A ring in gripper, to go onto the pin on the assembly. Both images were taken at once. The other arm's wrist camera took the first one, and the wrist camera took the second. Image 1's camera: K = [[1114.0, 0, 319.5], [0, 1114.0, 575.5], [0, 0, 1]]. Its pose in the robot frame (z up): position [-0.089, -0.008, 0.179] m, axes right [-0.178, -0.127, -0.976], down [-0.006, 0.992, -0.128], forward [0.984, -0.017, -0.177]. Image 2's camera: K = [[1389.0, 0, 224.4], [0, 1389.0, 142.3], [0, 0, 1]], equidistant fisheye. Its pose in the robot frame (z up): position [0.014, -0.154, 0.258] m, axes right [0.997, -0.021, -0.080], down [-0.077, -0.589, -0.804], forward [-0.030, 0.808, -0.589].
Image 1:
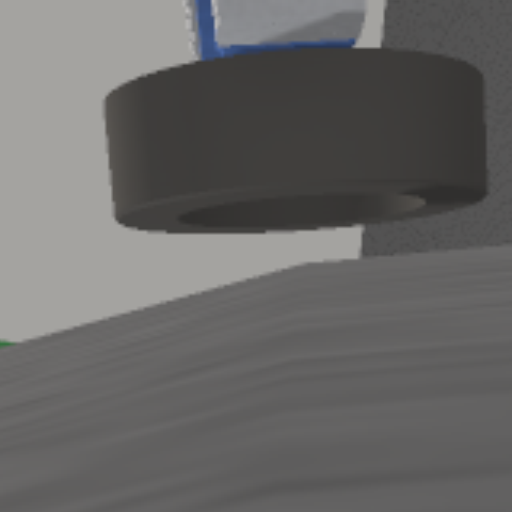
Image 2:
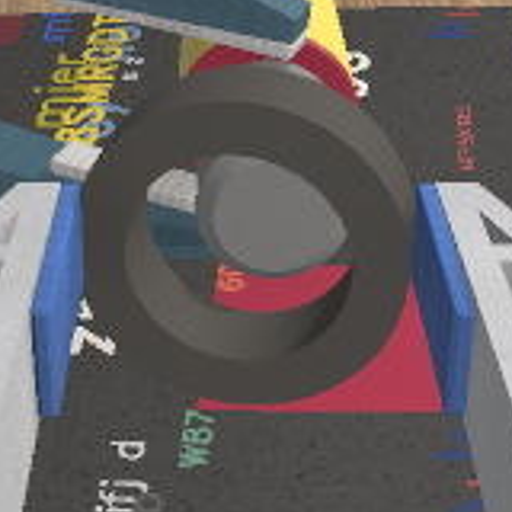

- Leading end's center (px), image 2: [253, 217]
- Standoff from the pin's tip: 9 mm
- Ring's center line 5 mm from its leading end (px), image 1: [297, 154]
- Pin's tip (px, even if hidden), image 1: [355, 313]

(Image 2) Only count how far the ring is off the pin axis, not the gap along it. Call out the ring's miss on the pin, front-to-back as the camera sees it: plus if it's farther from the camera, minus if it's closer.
-5 mm
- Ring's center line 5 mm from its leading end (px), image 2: [245, 239]
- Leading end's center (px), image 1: [301, 212]
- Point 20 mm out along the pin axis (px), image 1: [334, 100]
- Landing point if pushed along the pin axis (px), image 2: [251, 181]
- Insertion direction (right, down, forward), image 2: [0.00, -0.39, 0.92]
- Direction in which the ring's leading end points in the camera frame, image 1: [0.07, 0.98, 0.20]

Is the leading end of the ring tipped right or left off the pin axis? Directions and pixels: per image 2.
Right
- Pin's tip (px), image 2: [274, 217]
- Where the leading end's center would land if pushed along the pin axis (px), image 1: [311, 311]

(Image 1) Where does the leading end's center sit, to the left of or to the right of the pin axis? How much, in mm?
4 mm left

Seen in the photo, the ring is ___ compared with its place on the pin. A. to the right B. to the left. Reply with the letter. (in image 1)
B
